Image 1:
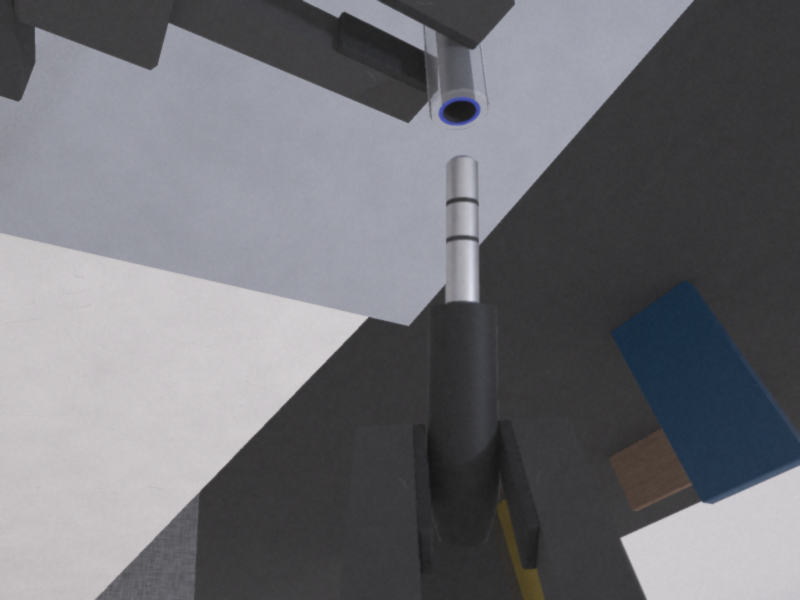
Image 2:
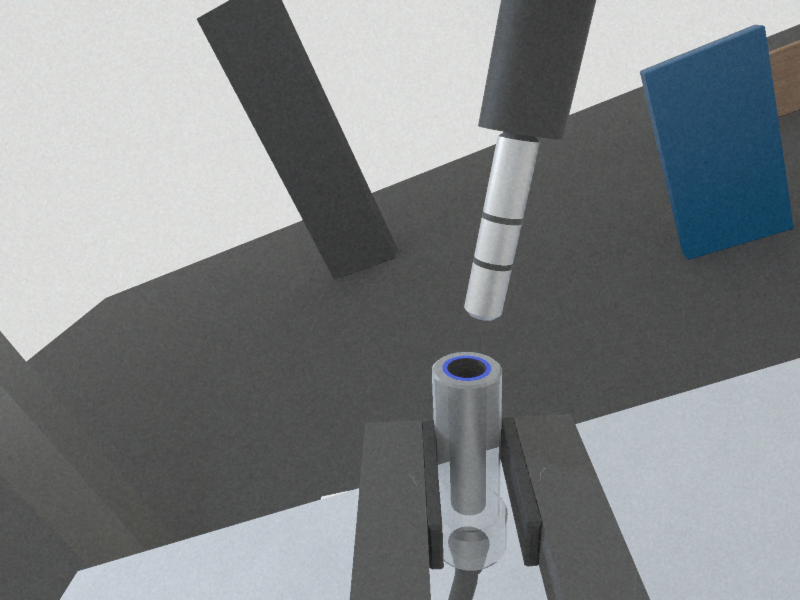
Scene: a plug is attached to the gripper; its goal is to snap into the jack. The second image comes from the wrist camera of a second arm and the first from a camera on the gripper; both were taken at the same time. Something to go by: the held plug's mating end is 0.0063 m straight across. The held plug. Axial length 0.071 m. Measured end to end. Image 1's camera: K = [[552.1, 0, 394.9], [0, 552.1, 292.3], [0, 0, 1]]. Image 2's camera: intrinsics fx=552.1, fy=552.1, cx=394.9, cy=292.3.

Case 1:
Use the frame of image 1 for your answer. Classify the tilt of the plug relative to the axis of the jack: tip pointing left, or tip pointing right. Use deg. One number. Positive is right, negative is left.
5
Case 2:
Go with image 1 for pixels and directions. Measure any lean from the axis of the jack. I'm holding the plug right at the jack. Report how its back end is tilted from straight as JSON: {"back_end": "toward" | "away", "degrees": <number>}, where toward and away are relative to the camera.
{"back_end": "away", "degrees": 10}
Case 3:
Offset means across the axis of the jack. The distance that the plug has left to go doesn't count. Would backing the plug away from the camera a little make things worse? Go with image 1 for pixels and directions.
Yes
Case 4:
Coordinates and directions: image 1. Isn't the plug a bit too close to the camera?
No
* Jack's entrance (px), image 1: (459, 111)
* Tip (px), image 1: (462, 159)
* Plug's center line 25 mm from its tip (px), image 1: (462, 282)
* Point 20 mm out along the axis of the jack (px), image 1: (468, 198)
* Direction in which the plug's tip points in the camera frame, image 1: [0.02, -0.98, 0.19]
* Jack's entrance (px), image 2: (466, 367)
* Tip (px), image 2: (481, 315)
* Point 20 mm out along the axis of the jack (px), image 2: (465, 258)
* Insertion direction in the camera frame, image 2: [0.06, 0.92, 0.39]
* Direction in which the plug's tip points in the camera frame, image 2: [-0.14, 0.93, 0.34]
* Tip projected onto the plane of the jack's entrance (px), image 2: (481, 361)
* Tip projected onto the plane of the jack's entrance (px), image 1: (458, 123)
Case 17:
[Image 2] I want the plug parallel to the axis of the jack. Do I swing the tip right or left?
Right
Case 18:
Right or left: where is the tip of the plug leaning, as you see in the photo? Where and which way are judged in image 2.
left
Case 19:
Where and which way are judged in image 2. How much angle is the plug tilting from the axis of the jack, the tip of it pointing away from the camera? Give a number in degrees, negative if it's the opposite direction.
-4
